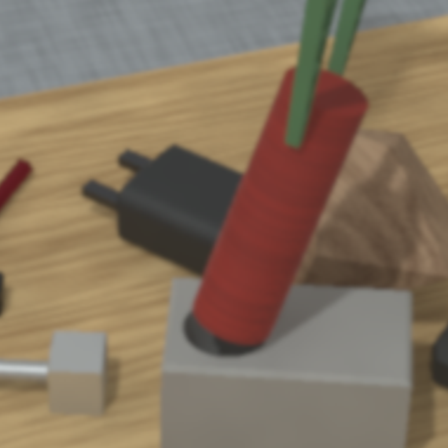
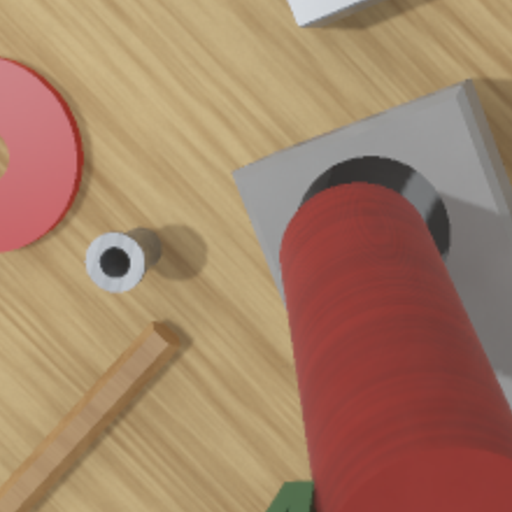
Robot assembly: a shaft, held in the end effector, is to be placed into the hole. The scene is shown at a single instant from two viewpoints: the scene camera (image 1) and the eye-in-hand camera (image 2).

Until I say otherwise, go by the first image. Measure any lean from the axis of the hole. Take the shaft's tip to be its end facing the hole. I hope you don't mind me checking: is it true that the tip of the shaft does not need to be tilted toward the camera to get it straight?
Yes

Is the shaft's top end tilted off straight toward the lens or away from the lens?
Away from the lens, 8 degrees.

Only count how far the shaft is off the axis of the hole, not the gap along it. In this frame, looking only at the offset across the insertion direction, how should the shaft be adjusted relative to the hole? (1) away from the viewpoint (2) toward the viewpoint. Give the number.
1

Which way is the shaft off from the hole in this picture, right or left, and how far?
Right, 1.5 mm

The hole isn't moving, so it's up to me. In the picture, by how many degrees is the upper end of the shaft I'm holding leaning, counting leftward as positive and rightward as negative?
-17°

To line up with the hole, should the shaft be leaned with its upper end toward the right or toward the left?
Its upper end should be leaned toward the left.
